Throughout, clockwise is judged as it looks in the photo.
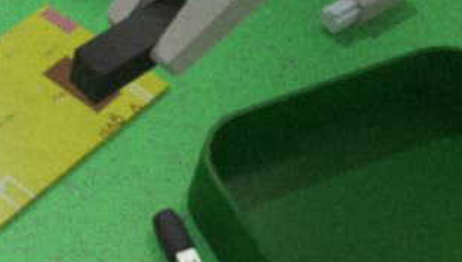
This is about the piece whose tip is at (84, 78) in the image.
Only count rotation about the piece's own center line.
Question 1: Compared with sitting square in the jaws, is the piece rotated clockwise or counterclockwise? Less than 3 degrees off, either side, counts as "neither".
Clockwise
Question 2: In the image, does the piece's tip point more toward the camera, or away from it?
Toward
